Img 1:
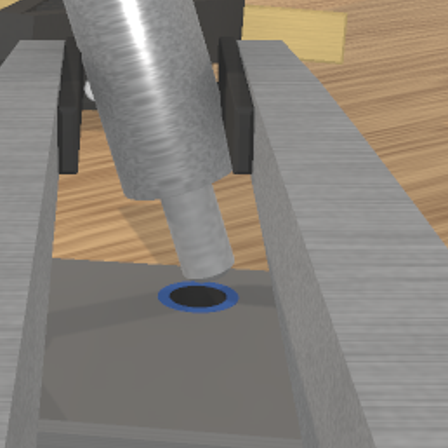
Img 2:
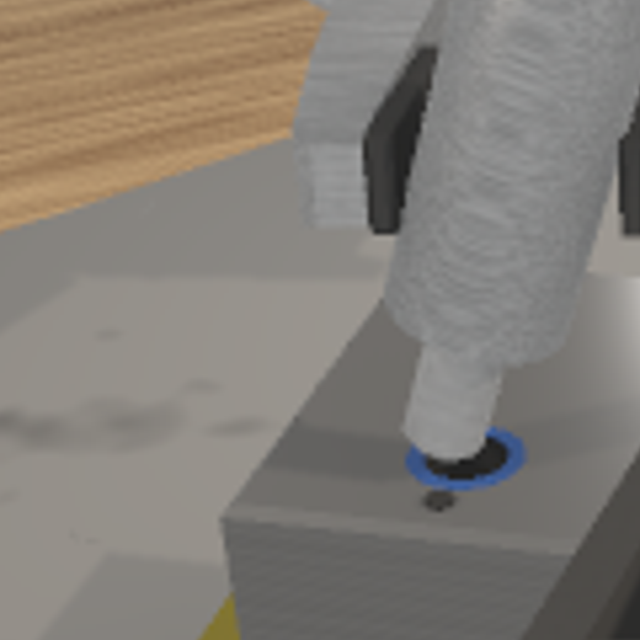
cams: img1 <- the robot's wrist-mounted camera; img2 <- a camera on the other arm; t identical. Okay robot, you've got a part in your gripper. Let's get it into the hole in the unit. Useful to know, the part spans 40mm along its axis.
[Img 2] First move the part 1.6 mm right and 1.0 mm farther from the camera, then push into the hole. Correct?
No. Tilt the part's tail end 16° left and 4° farther from the camera, pivoting on its bottom. Then make that move, and push it straight in.
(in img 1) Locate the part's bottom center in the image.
[211, 274]
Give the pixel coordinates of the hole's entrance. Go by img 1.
[198, 296]
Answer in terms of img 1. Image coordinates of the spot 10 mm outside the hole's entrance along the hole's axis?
[199, 203]
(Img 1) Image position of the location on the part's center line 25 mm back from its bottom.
[141, 45]
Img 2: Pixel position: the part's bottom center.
[441, 444]
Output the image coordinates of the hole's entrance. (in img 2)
[466, 457]
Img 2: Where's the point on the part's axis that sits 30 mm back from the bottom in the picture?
[545, 52]
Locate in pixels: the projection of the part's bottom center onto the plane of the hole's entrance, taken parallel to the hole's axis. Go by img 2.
[443, 467]
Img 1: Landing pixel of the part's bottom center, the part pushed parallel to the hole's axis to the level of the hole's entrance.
[210, 291]
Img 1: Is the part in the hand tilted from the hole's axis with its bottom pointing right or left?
Right
